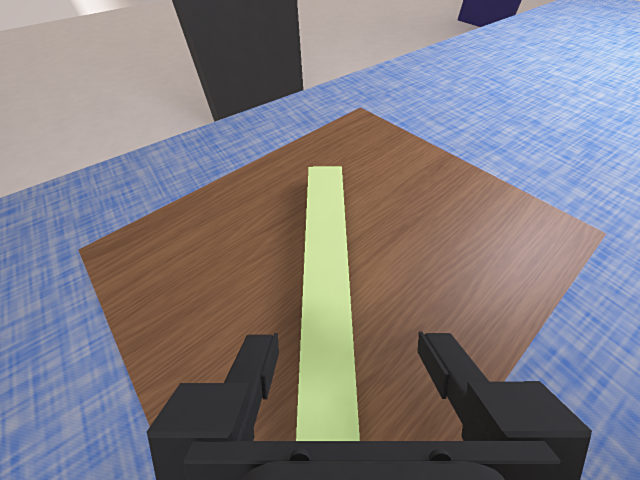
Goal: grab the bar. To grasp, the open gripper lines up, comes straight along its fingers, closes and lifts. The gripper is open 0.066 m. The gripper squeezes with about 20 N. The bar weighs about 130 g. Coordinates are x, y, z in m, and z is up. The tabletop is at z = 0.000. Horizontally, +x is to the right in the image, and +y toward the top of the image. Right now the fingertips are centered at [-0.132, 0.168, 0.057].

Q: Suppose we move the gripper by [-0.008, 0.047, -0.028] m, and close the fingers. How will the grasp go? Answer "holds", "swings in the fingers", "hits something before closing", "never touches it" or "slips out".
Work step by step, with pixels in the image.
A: Open fingertips: [278, 282] and [379, 281]
Their height above the table: 0.029 m
Way in: clear.
Between the pads: nothing. They close 0.007 m to the side of it.
Answer: never touches it

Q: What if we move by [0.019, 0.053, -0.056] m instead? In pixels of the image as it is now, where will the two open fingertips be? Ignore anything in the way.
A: [321, 292] and [409, 291]

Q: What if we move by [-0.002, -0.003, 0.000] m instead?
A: [272, 348] and [413, 347]

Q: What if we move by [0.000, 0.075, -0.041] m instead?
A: [295, 257] and [382, 256]

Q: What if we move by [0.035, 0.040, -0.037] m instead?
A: [343, 298] and [443, 296]

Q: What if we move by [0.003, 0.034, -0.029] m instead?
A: [295, 301] and [399, 300]

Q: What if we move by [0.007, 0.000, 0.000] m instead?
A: [293, 342] and [432, 341]

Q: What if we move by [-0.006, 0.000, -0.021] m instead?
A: [272, 354] and [395, 354]
